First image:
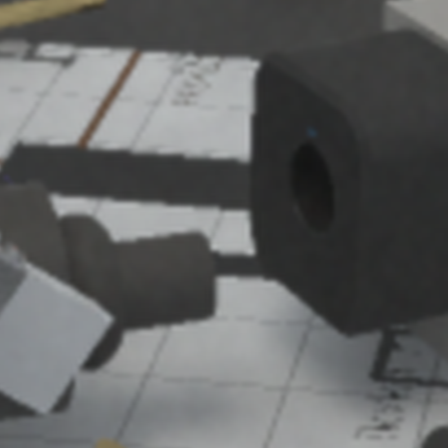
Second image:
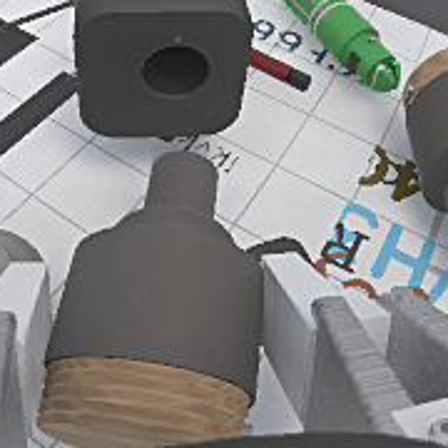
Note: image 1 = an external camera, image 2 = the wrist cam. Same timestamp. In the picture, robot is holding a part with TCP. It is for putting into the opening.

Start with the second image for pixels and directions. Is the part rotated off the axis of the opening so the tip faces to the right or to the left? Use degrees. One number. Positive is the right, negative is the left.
12

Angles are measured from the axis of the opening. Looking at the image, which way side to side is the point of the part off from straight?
Right

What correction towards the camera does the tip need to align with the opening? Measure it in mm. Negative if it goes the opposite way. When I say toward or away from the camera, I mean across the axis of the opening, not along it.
14.7

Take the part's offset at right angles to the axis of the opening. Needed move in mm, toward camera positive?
14.7 mm
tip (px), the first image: x=206, y=274
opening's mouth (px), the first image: x=311, y=188
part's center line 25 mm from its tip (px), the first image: x=93, y=290
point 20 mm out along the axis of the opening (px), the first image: x=230, y=205
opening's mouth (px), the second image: x=175, y=73
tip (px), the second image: x=185, y=171
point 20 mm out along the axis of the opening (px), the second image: x=181, y=120
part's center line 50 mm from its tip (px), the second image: x=158, y=330
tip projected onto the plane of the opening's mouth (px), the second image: x=178, y=106
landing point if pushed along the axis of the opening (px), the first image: x=312, y=251

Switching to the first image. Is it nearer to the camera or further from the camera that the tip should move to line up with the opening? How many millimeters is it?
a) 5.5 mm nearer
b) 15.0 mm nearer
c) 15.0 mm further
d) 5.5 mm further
a

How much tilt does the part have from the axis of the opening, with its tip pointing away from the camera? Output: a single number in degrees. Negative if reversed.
-11
